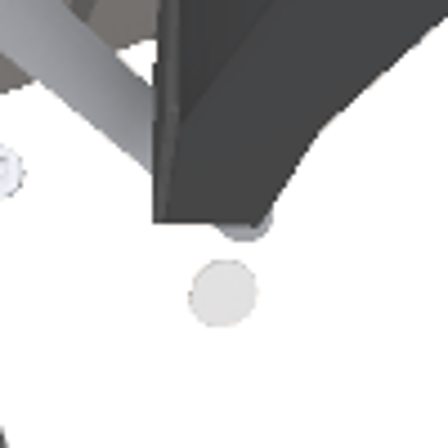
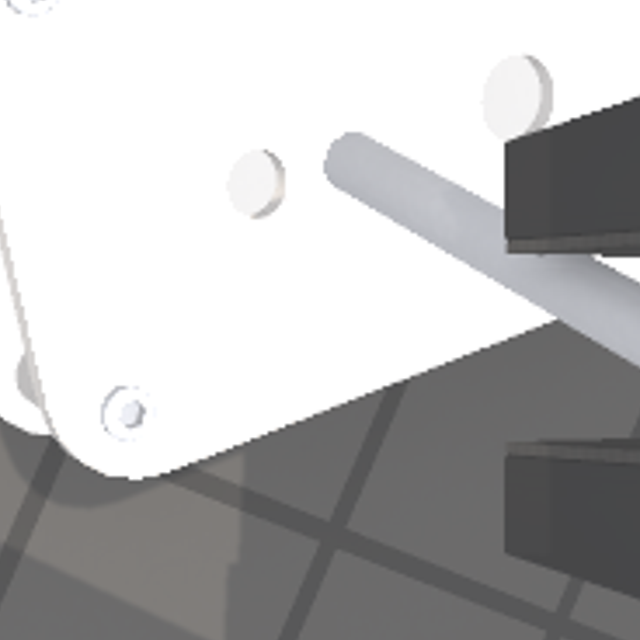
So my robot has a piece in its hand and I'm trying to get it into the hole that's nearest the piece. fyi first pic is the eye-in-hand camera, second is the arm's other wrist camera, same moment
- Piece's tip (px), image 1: (245, 214)
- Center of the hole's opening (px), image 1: (223, 291)
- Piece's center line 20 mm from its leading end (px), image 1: (151, 131)
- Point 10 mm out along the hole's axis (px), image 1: (203, 259)
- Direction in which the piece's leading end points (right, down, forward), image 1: [0.33, 0.12, 0.93]
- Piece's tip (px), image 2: (350, 160)
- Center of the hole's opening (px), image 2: (259, 184)
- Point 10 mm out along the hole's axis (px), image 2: (331, 204)
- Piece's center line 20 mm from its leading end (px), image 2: (520, 256)
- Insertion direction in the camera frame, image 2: [-0.54, -0.19, 0.82]
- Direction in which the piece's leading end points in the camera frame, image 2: [-0.51, -0.35, 0.79]
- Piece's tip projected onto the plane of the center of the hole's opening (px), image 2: (240, 135)
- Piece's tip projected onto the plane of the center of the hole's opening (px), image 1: (271, 264)
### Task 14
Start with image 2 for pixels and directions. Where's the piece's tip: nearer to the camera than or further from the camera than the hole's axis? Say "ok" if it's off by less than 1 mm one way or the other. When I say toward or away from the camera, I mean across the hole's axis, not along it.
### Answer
Nearer
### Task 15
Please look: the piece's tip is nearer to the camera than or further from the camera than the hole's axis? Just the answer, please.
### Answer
Nearer
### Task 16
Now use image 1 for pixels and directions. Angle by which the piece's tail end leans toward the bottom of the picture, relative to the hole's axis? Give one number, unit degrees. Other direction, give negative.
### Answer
-1
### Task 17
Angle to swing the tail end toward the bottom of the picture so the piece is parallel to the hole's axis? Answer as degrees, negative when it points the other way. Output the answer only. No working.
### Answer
+1
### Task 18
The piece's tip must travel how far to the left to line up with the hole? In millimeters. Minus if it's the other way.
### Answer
+3.5
